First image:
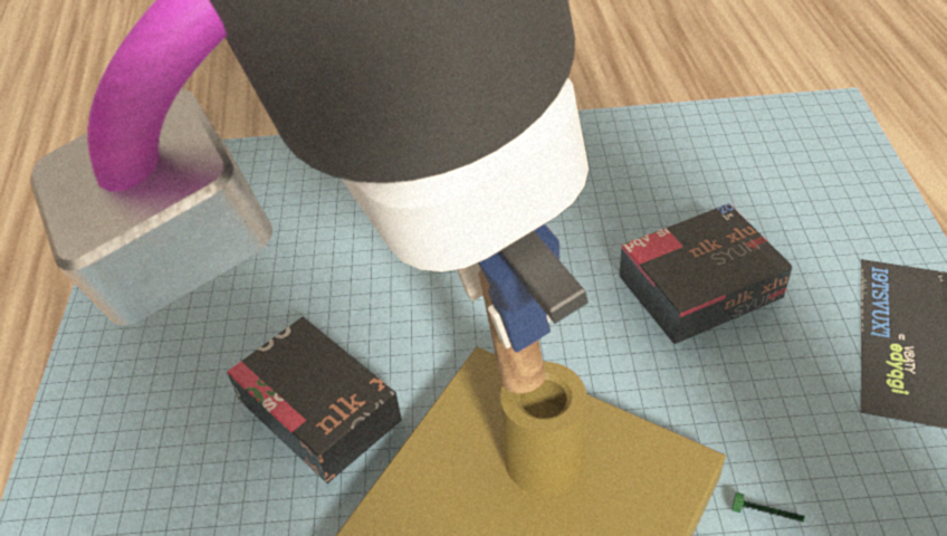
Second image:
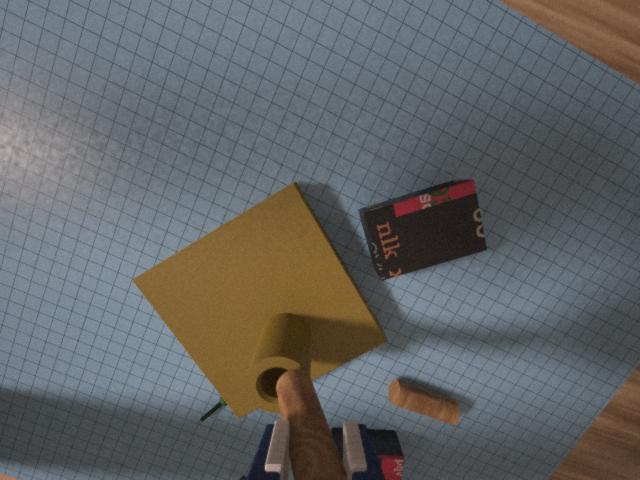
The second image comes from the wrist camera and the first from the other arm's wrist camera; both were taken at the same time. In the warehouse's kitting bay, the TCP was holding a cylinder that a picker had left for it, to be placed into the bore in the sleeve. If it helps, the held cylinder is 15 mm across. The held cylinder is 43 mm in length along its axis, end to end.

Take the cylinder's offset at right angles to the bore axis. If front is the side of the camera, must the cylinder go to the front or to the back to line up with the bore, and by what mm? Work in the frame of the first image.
To the front, 4.7 mm.
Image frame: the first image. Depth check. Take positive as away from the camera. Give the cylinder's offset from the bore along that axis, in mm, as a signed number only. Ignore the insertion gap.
+4.7
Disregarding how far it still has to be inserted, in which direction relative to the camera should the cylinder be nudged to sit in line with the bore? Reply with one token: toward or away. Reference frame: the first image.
toward
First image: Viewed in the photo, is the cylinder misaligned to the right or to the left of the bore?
Left
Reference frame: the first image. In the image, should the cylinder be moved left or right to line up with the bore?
Right
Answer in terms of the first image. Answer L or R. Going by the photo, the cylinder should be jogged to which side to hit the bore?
R
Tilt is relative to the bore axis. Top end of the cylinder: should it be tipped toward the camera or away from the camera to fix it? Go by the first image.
toward
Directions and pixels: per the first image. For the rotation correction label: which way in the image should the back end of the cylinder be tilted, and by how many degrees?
Right, 7°
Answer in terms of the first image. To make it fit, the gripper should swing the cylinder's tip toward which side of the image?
Left
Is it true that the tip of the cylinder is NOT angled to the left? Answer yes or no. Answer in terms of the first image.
yes
